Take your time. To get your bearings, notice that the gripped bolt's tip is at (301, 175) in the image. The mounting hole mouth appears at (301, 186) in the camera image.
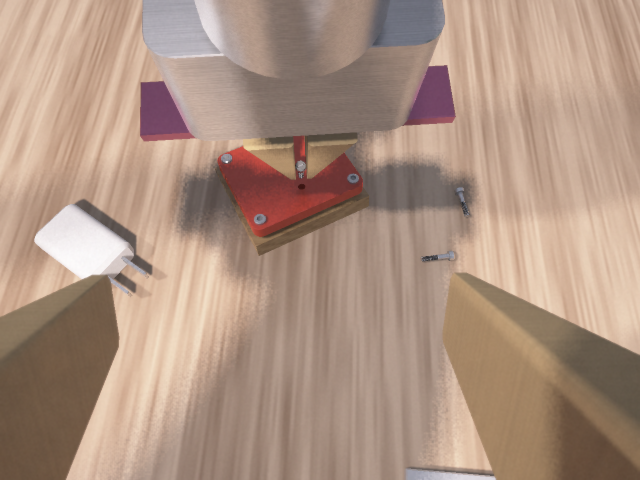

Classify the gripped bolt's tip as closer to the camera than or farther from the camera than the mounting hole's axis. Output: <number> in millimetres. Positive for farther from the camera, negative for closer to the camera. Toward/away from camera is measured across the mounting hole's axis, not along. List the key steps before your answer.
Leading end at (301, 175), mounting hole at (301, 186)
Gap along the axis ≈ 6.0 mm
Pushed straight in, it lands at (301, 182)
Its miss has a component of 4.2 px farther from the camera
Scale that way ≈ 1.43 px/mm
Offset = 4.2 / 1.43 = 2.9 mm
Answer: 2.9

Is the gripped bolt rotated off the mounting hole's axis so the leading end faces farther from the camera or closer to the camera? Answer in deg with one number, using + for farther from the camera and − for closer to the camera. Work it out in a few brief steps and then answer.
If it were straight, the gripped bolt would be seen about 38° from end-on
It's seen about 16° from end-on
Its tail end leans 38 - 16 = 22° closer to the camera, so its leading end points farther from the camera
Answer: 22

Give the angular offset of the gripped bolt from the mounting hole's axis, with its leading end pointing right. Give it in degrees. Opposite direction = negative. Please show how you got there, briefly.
Leading end at (301, 175)
10 mm back along its center line: (300, 170)
If it were straight, that would be at (300, 164)
The difference has a component of 0.3 px right
At about 1.87 px/mm, that's 0.3 / 1.87 = 0.2 mm
Its tail end leans asin(0.2 / 10) = 1° that way, so its leading end points left
Answer: -1
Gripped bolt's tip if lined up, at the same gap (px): (301, 180)
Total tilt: 22°
